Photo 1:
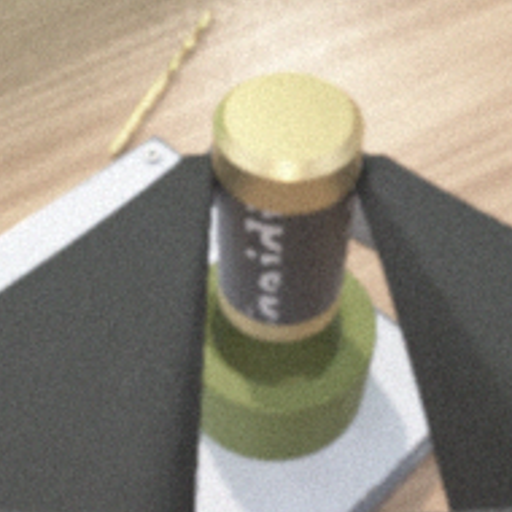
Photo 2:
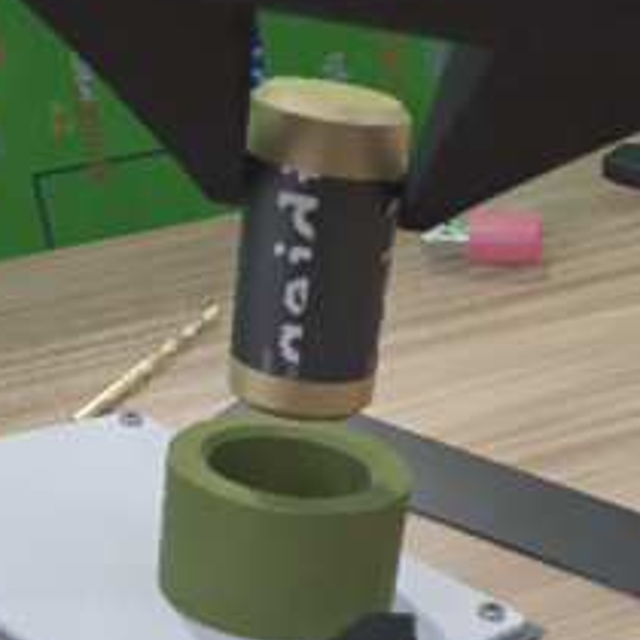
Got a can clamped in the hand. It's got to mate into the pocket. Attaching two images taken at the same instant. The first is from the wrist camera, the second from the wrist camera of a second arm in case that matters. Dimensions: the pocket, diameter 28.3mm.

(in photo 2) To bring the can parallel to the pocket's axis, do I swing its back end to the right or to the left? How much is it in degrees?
0 degrees
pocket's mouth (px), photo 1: (277, 321)
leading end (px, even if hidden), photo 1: (279, 294)
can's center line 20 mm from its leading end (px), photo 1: (283, 231)
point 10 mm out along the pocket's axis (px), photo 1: (279, 294)
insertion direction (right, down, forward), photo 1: [0.02, 0.68, 0.73]
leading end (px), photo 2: (299, 399)
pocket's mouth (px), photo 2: (291, 459)
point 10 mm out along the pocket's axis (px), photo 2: (298, 405)
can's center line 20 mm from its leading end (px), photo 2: (312, 283)
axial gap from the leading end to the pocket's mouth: 11.3 mm
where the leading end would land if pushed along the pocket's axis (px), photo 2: (291, 461)
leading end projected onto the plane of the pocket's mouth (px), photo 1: (277, 325)

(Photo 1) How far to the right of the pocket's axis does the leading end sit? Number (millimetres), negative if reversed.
0.1
